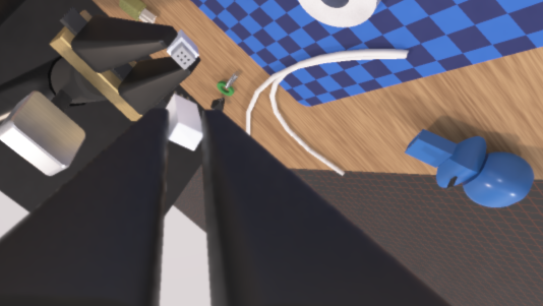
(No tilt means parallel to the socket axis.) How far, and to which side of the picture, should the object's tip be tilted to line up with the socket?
2.6° to the right
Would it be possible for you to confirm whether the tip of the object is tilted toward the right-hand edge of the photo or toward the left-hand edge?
It is tilted toward the left-hand edge.
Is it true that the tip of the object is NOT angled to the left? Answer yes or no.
no
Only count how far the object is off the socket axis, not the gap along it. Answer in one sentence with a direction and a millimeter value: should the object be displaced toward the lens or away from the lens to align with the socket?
It should be displaced 6.8 mm away from the lens.
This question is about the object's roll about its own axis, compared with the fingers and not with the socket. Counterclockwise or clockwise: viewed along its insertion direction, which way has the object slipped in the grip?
It has slipped clockwise in the grip.
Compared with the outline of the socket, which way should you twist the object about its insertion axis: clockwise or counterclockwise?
Twist it clockwise.
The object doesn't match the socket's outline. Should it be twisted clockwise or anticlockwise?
clockwise
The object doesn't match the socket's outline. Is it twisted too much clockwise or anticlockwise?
anticlockwise
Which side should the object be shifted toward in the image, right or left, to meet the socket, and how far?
Right, 2.8 mm
